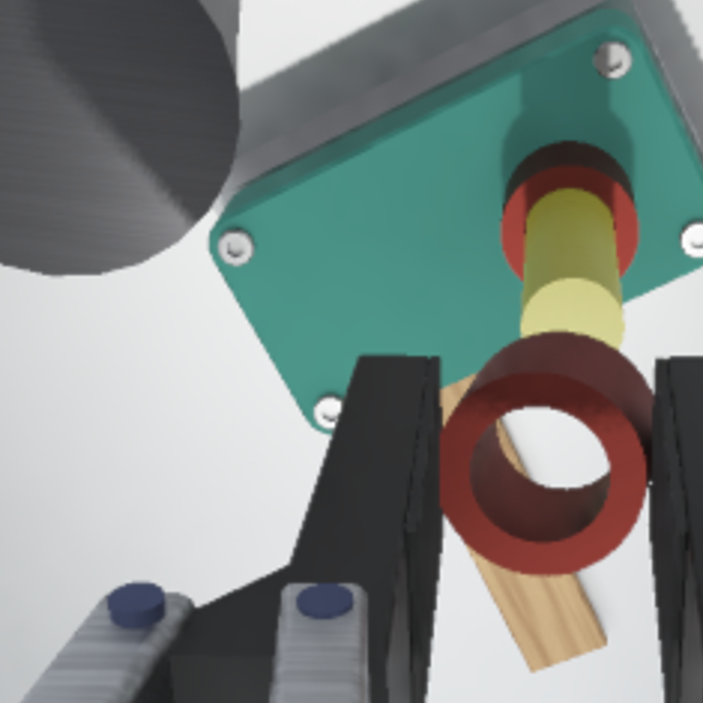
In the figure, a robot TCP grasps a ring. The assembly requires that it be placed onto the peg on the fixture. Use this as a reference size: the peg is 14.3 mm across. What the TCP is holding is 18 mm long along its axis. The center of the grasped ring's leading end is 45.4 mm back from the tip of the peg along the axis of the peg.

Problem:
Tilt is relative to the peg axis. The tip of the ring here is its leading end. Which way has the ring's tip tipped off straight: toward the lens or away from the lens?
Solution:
Away from the lens, by 5°.

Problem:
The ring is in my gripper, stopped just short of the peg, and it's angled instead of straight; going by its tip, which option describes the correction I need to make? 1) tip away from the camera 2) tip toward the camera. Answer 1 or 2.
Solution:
2

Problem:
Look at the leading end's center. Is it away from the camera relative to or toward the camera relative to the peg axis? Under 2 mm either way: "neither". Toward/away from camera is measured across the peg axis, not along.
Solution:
Toward

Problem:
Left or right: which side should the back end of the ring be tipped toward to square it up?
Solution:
Right

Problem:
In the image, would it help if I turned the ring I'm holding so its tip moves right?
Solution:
No
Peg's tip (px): (572, 328)
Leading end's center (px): (561, 426)
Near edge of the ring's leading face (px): (560, 330)
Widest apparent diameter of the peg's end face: 104 px
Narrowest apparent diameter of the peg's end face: 98 px
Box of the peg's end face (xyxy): [521, 278, 624, 376]
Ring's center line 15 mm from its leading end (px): (543, 467)
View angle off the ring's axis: 18 deg
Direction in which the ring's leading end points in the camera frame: [0.16, -0.30, 0.94]
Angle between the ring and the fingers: 13 deg
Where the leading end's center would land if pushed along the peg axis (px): (560, 303)
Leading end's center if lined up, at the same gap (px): (576, 455)
